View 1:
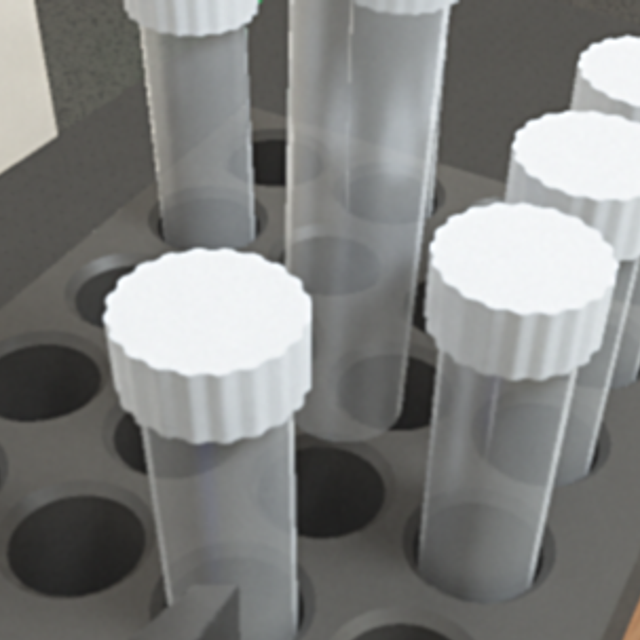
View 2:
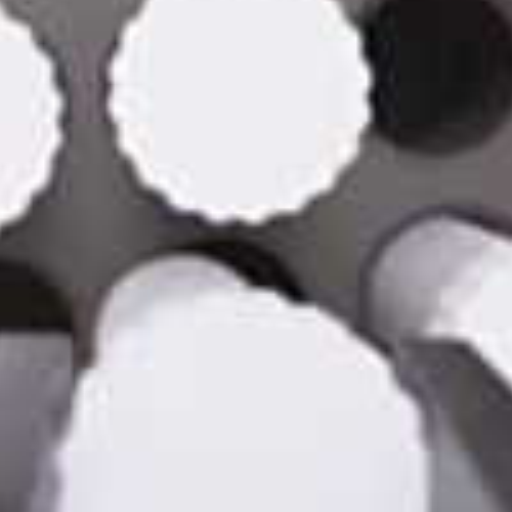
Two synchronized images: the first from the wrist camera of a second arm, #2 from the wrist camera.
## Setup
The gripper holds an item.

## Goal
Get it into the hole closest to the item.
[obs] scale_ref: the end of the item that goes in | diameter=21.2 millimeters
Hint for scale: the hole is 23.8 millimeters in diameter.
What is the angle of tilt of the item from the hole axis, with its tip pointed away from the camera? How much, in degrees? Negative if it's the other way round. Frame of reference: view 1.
1
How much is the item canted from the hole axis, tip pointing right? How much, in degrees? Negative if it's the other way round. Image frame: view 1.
-2
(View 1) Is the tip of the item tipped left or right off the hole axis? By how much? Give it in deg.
Left, 2 deg
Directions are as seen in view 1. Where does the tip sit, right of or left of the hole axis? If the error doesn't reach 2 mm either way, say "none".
Right
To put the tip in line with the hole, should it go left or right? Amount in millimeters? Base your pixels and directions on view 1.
Left, 3 mm
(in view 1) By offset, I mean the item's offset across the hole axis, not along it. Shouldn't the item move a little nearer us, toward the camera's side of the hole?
Yes
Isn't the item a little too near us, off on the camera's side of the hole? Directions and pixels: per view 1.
No
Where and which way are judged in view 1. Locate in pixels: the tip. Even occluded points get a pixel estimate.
[342, 404]
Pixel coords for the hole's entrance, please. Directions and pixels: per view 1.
[322, 483]
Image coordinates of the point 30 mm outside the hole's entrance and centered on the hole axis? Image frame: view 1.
[322, 358]
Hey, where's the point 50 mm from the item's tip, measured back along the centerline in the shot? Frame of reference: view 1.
[359, 157]
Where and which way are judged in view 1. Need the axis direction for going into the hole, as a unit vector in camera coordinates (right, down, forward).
[-0.07, 0.68, 0.73]
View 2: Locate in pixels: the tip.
[181, 339]
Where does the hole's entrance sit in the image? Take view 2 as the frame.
[223, 325]
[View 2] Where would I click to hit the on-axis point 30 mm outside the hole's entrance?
[241, 356]
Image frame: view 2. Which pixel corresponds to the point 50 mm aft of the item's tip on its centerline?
[201, 385]
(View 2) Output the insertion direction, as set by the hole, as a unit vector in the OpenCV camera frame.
[-0.03, -0.06, 1.00]
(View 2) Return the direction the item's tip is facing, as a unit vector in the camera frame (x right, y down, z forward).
[-0.03, -0.03, 1.00]
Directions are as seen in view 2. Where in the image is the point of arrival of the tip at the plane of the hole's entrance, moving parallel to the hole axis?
[176, 324]
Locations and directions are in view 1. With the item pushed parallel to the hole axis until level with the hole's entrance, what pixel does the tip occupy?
[340, 463]
